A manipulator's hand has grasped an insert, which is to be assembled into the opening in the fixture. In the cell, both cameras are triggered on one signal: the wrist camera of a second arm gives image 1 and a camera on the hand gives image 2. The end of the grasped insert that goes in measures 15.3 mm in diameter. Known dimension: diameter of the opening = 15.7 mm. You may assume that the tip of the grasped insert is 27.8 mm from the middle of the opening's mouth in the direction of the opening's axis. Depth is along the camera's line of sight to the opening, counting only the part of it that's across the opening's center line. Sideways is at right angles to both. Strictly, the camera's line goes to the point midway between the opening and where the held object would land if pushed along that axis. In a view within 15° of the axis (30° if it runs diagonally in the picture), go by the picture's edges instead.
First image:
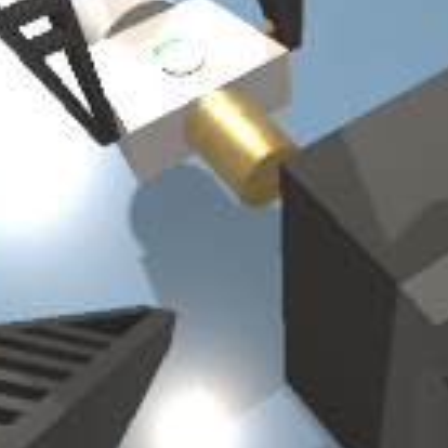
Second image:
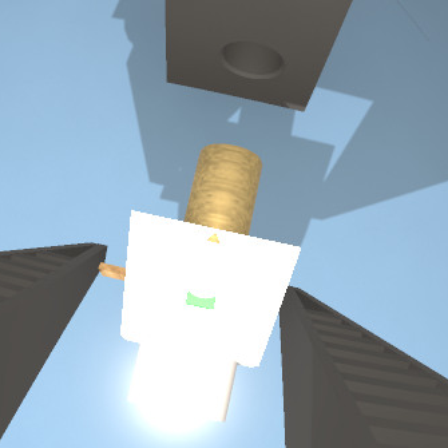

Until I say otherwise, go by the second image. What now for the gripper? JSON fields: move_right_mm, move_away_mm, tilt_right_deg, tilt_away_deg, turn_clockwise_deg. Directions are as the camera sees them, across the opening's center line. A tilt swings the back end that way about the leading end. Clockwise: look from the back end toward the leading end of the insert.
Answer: {"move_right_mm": -0.1, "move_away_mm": 0.2, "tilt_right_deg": 0, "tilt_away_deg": -1, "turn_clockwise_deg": 0}
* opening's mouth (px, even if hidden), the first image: (363,271)
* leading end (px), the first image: (273,177)
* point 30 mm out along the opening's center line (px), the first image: (267,171)
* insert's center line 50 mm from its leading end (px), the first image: (136,36)
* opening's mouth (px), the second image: (251,61)
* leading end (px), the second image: (231,157)
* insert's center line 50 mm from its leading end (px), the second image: (186,366)
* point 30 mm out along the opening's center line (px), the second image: (229,165)
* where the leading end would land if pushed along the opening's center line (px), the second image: (252,60)
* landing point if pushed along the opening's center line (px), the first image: (362,271)
